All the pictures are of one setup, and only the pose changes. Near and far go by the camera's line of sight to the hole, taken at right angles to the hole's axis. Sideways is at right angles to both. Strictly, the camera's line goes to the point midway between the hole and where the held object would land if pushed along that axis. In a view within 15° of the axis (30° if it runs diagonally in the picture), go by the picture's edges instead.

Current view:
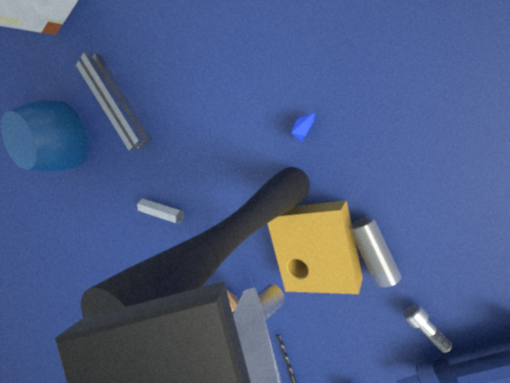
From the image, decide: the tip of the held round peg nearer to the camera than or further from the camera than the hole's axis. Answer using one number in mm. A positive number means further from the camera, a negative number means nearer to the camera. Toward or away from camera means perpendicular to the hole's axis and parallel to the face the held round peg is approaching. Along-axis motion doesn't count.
4.2
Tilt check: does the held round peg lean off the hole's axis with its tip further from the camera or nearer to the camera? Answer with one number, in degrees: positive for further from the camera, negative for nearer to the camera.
2

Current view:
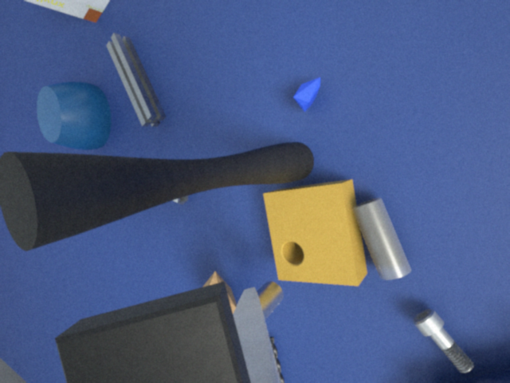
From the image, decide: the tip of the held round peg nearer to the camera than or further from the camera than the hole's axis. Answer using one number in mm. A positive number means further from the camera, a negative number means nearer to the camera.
19.9

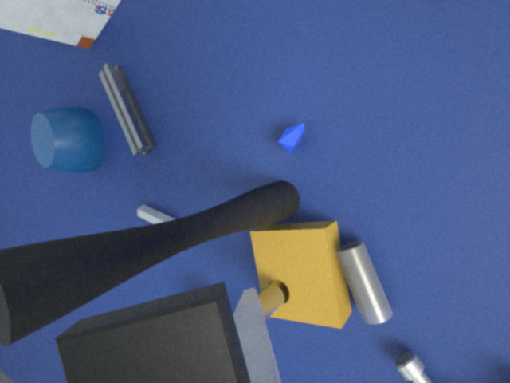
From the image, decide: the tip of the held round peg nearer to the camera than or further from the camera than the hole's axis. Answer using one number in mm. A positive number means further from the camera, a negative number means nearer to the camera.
0.0
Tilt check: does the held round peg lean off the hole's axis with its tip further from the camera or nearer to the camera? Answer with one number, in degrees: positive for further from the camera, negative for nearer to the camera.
0

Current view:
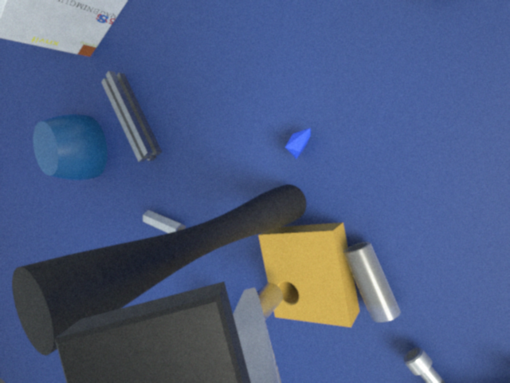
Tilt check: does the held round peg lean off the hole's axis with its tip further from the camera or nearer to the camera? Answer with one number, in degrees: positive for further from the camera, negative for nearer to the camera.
1

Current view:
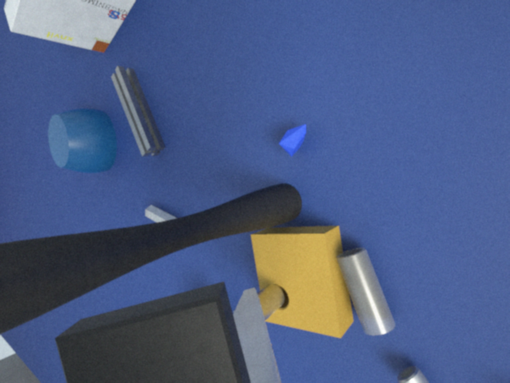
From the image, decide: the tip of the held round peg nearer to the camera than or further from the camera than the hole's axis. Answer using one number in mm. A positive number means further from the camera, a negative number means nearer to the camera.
0.6
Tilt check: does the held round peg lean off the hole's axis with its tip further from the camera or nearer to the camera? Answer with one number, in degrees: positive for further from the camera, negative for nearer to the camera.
2

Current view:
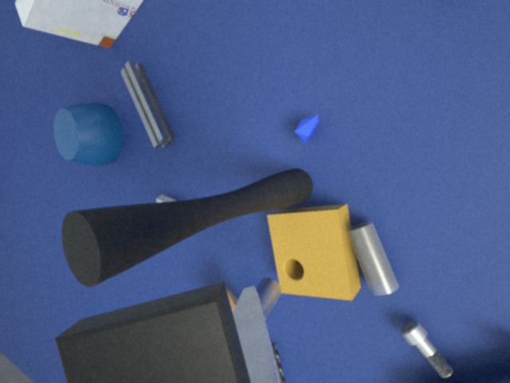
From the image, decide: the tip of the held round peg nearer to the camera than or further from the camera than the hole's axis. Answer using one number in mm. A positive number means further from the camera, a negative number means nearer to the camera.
1.7

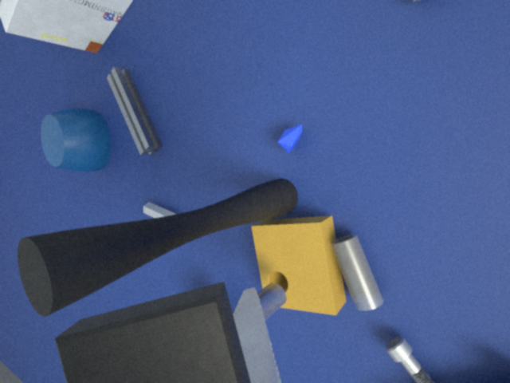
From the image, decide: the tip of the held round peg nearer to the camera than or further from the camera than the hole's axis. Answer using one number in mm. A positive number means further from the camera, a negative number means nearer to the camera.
-8.4
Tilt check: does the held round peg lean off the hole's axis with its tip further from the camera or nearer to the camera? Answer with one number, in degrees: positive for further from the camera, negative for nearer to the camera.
-12

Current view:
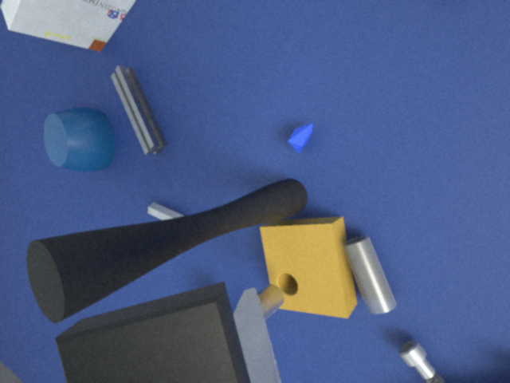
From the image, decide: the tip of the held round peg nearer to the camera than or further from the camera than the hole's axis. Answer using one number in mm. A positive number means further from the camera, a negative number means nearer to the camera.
0.0
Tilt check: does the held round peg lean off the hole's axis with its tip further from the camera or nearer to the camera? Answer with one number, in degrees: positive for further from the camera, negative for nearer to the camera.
0
